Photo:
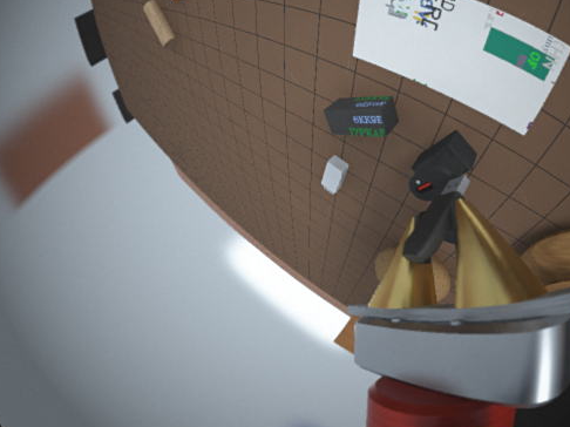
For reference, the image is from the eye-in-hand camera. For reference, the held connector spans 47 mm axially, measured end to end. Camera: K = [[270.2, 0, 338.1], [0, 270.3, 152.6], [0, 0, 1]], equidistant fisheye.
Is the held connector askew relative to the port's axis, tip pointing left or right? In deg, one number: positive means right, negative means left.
5
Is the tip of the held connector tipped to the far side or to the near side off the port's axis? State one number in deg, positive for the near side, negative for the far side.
10
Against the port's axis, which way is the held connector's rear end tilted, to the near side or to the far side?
Far side
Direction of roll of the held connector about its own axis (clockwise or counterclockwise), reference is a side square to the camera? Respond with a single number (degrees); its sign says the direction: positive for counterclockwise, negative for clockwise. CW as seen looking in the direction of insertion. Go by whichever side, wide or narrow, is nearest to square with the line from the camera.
-30
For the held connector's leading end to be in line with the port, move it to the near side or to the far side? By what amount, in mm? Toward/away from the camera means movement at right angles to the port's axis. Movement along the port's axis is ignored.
Far side, 21 mm
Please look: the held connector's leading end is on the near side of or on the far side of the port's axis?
Near side
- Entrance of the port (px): [424, 188]
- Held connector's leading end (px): [459, 180]
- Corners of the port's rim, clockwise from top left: [414, 188], [429, 181], [435, 187], [420, 195]
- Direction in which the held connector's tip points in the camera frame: [0.63, -0.64, 0.45]
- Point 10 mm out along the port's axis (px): [417, 200]
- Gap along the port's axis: 4 mm
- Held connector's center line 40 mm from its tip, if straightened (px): [432, 242]
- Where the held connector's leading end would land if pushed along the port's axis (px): [461, 175]
